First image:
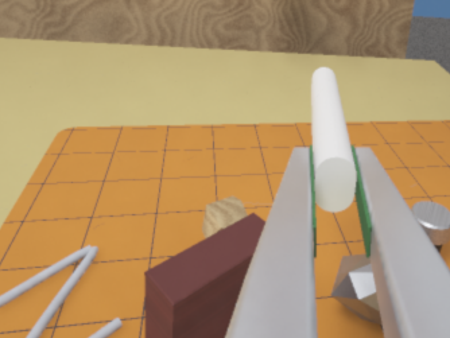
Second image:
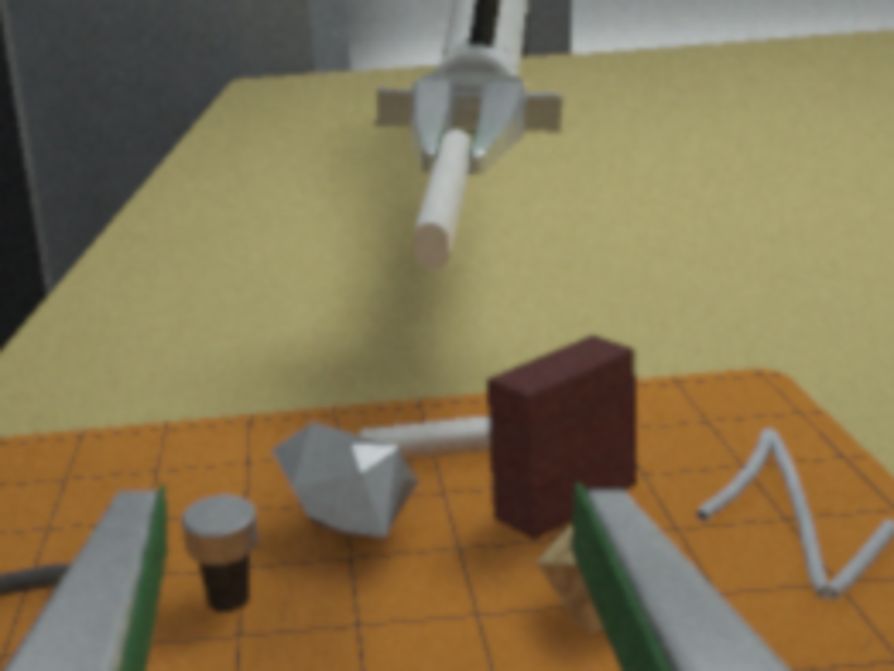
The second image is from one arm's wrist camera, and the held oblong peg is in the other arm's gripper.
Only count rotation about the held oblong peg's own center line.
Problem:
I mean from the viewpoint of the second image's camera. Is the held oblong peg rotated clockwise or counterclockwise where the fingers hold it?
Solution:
Counterclockwise

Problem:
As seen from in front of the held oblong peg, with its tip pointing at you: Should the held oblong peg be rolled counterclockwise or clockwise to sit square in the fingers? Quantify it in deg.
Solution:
5 degrees clockwise
